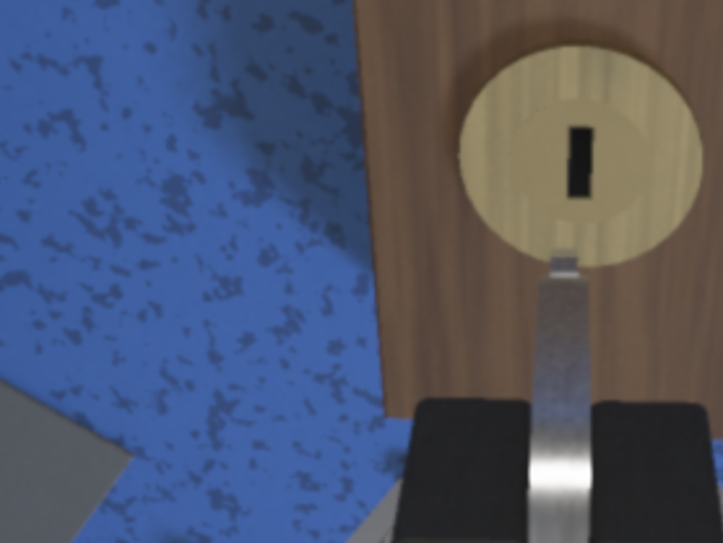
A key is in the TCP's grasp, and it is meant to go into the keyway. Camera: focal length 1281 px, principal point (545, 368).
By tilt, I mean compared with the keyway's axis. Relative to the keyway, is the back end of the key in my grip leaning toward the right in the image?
Yes
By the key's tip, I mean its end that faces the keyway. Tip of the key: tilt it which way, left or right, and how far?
4° to the right
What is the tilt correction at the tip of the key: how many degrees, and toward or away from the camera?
3° toward the camera
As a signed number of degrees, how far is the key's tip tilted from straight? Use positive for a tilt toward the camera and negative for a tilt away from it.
-3°
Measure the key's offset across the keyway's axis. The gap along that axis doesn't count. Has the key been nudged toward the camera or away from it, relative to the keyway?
Toward it
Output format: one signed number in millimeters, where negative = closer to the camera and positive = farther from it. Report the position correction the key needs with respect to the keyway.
2
